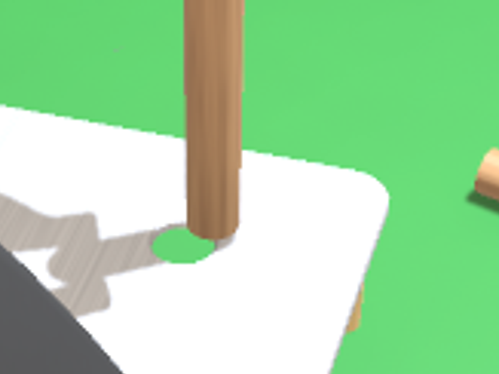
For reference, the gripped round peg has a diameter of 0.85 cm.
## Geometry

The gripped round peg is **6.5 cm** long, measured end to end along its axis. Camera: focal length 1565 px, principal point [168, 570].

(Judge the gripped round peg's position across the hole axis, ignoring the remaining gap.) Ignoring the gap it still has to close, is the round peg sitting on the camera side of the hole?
No
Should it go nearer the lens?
Yes
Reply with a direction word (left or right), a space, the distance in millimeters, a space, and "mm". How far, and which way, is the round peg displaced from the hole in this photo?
right 4.7 mm
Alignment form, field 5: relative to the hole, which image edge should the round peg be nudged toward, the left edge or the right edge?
Left edge
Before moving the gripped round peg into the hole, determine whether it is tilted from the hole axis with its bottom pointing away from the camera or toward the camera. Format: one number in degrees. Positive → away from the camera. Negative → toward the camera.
0
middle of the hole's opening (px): [183, 240]
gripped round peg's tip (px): [213, 222]
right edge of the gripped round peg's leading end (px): [239, 222]
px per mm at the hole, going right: 6.3
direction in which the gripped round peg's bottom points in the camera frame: [0.02, 0.61, 0.79]
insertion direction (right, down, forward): [0.02, 0.61, 0.79]
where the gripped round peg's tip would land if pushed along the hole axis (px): [213, 234]
